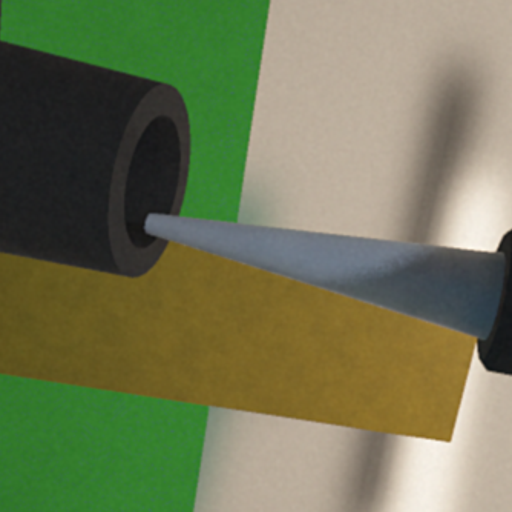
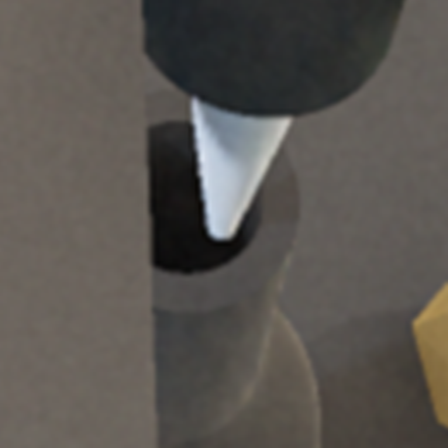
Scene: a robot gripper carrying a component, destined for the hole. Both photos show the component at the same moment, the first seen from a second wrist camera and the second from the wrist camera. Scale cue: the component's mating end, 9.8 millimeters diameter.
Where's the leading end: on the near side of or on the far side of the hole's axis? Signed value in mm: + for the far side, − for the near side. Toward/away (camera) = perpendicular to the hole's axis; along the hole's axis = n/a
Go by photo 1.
0.4
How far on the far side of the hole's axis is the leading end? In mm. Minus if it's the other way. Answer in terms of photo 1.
0.4
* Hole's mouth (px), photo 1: (154, 182)
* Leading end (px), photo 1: (149, 223)
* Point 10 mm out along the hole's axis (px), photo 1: (263, 207)
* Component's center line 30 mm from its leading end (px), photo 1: (451, 287)
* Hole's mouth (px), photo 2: (183, 195)
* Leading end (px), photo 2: (221, 226)
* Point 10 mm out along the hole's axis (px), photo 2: (189, 140)
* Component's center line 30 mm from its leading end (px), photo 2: (252, 40)
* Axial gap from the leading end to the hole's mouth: 0.2 mm
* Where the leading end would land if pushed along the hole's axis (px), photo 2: (221, 227)
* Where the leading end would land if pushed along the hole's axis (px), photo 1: (147, 222)
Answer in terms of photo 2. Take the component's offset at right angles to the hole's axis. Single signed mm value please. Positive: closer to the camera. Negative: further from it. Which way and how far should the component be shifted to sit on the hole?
-2.1
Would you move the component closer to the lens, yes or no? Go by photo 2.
No
